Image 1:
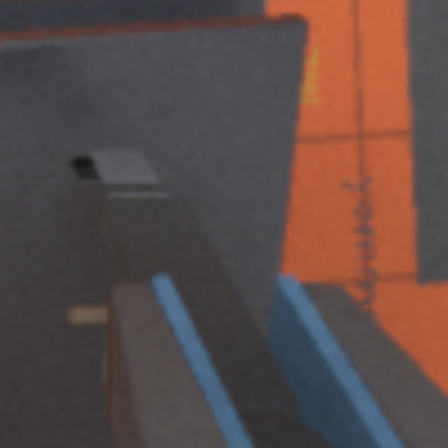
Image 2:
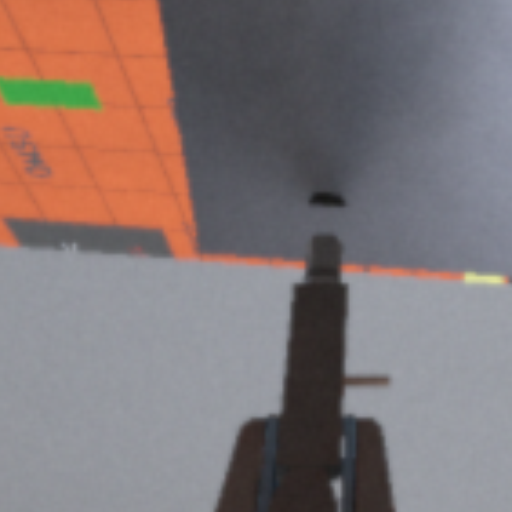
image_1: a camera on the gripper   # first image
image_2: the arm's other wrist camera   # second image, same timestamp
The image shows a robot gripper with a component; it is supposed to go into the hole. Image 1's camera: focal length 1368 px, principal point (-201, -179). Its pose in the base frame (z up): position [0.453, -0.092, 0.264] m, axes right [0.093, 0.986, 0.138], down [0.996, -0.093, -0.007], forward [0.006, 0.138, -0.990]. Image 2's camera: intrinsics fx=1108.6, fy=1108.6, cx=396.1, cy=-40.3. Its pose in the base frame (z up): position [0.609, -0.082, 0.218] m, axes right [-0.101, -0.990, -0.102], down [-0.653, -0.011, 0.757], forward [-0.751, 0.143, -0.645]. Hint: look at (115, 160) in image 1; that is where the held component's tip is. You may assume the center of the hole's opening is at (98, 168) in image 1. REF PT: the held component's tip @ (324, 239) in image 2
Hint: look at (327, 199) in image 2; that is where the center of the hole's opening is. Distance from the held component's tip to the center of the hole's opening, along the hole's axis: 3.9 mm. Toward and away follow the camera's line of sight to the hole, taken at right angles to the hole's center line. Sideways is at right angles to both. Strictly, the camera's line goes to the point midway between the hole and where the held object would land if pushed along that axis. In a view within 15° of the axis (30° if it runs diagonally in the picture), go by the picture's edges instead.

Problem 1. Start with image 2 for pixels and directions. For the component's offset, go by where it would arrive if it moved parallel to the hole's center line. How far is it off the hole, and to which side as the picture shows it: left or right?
0.7 mm to the right
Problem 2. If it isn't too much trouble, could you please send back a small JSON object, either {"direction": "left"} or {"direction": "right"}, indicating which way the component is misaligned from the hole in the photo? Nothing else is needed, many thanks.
{"direction": "right"}
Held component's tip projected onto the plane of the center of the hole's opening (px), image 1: (99, 136)
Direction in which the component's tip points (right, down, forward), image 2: [0.00, -0.55, 0.84]
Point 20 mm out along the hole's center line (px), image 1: (196, 312)
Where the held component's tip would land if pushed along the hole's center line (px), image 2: (329, 216)
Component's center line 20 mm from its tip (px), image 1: (190, 311)
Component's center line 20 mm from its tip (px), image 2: (314, 378)
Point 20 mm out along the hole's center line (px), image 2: (298, 330)
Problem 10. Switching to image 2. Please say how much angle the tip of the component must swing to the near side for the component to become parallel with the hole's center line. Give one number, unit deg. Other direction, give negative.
1
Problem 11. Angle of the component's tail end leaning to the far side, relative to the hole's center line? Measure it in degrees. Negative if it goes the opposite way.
-1
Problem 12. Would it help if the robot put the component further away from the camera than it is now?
No
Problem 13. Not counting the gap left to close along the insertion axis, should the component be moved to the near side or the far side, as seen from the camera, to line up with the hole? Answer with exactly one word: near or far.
near
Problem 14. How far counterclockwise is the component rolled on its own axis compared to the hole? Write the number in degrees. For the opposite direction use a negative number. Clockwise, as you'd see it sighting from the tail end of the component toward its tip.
-1
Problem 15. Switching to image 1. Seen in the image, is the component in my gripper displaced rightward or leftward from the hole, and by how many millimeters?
Rightward, 1.6 mm
